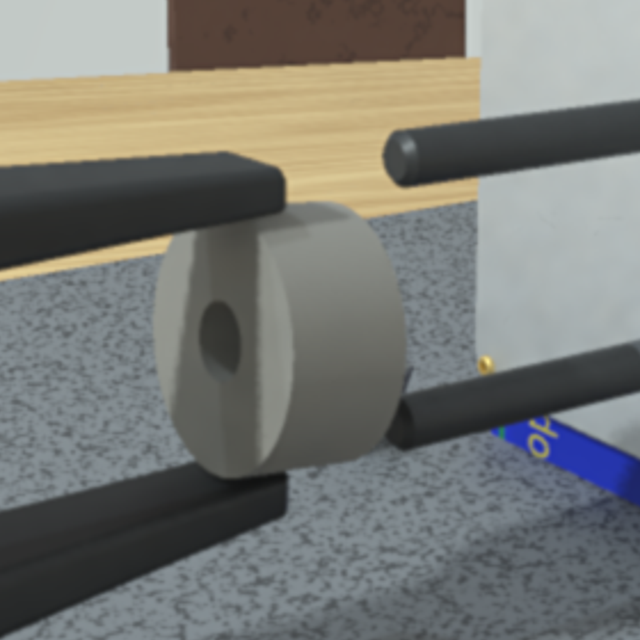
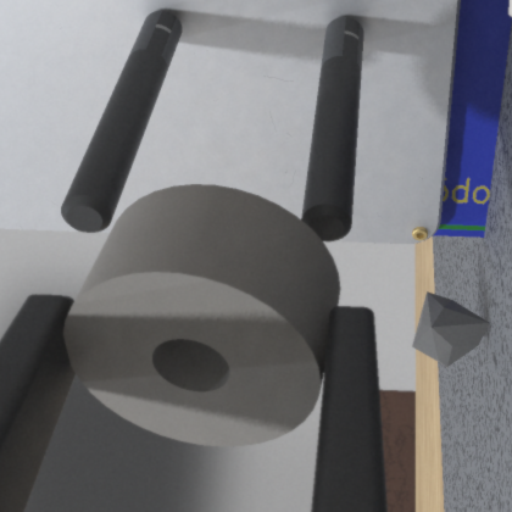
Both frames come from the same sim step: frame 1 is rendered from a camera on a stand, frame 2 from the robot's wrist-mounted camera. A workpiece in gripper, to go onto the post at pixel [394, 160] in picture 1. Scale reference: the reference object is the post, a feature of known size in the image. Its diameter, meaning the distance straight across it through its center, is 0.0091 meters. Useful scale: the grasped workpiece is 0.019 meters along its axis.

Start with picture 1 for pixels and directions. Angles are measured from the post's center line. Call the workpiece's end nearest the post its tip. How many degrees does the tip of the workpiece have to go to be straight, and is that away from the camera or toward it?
2°, toward the camera
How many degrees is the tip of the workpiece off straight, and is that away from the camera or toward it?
2°, away from the camera
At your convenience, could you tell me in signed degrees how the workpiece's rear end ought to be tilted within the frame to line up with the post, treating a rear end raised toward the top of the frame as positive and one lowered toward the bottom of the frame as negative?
-6°
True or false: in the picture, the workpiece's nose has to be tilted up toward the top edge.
True
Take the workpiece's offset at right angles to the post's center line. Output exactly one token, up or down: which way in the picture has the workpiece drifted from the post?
down
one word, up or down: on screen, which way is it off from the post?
down
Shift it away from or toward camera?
Toward
